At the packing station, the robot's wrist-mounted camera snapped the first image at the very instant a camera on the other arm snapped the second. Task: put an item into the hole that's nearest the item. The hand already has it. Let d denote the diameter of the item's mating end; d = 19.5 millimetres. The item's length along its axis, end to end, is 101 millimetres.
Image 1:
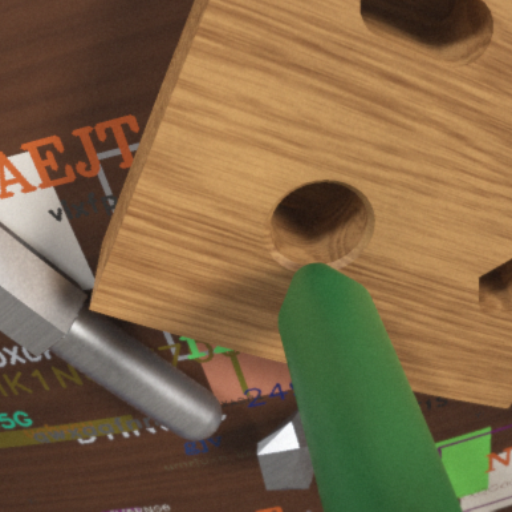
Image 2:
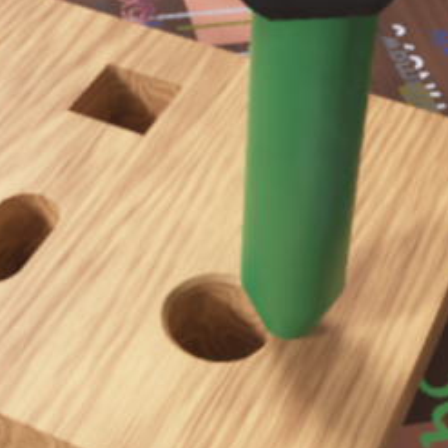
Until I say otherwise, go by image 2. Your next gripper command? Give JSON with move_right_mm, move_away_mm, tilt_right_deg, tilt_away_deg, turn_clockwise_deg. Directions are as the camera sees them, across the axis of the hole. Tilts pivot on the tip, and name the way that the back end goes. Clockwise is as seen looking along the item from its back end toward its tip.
{"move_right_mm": -13.0, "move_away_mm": -0.1, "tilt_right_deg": 1, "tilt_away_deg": -4, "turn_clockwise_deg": 0}
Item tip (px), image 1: [313, 281]
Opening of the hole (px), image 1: [319, 229]
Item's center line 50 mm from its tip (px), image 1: [377, 467]
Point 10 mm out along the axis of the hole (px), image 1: [328, 258]
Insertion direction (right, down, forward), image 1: [0.00, -0.43, 0.90]
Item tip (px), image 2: [288, 321]
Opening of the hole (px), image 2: [220, 316]
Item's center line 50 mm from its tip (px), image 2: [307, 105]
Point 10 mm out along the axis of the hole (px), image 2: [222, 281]
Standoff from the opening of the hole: 0.5 mm
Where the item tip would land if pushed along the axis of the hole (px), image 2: [288, 322]
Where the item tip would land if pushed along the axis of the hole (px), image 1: [313, 279]
